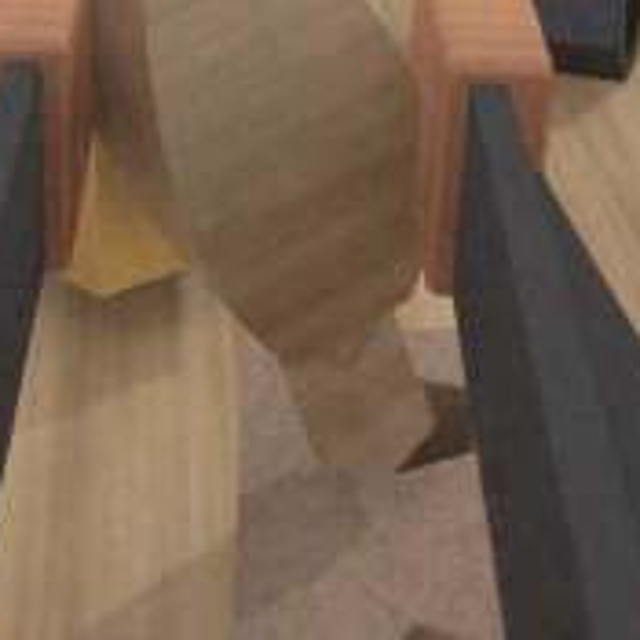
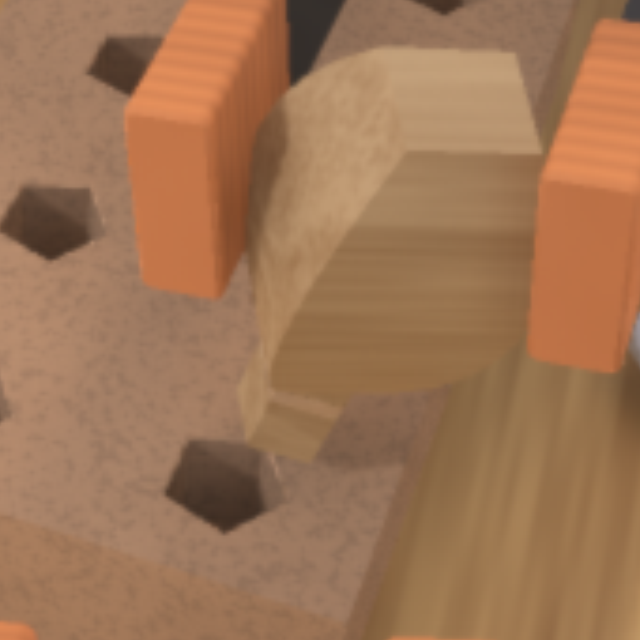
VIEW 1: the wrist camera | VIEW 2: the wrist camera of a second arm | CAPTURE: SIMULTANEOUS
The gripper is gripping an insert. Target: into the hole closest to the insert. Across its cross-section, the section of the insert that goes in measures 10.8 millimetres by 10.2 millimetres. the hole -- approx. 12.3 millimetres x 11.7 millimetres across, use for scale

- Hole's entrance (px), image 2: [226, 480]
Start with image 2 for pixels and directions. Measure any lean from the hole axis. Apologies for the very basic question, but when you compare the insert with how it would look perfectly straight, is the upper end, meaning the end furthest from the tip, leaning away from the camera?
No
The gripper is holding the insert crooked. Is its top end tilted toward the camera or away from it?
toward
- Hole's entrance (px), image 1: [413, 419]
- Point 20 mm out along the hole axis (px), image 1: [398, 240]
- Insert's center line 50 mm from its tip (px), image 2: [458, 106]
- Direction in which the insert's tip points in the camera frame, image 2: [-0.18, 0.50, 0.85]
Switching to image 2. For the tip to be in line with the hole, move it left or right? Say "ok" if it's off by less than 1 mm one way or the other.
Left
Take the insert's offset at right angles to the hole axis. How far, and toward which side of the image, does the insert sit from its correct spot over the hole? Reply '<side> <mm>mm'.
right 5.1mm
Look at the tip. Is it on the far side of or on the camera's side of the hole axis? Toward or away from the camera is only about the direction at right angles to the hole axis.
Far side
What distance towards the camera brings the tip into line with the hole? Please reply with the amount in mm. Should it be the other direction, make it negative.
5.4
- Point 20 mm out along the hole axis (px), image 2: [238, 350]
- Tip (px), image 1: [374, 437]
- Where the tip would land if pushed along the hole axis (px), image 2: [280, 444]
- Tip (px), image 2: [283, 418]
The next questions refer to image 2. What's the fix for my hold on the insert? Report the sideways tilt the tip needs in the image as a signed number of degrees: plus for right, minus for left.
12°
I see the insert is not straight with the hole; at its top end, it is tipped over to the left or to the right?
It is tipped to the right.
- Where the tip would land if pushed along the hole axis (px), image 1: [377, 473]
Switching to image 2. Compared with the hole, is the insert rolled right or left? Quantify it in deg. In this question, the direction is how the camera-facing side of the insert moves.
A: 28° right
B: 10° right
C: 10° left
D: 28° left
A
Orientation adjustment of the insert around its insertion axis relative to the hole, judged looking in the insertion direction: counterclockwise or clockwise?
clockwise
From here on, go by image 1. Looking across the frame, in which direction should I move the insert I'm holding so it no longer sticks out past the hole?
To the right.
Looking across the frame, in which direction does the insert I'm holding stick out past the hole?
To the left.
